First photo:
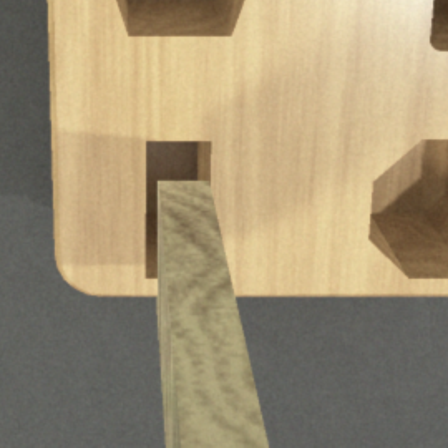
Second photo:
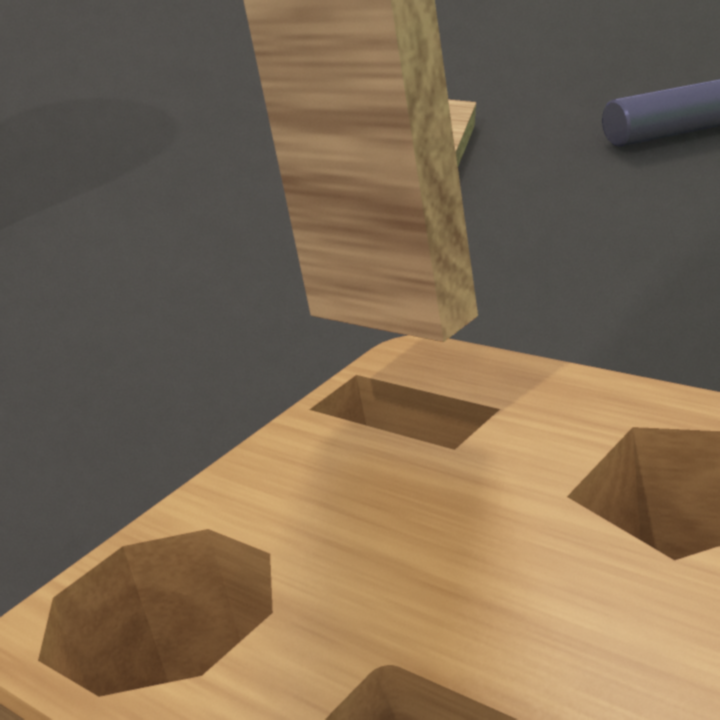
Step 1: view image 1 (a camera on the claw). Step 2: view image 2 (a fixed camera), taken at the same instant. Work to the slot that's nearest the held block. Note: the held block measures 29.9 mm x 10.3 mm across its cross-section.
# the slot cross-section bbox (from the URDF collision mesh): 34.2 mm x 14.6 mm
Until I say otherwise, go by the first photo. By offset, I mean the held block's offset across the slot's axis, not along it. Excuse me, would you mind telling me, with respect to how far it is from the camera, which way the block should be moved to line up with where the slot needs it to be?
Farther from the camera
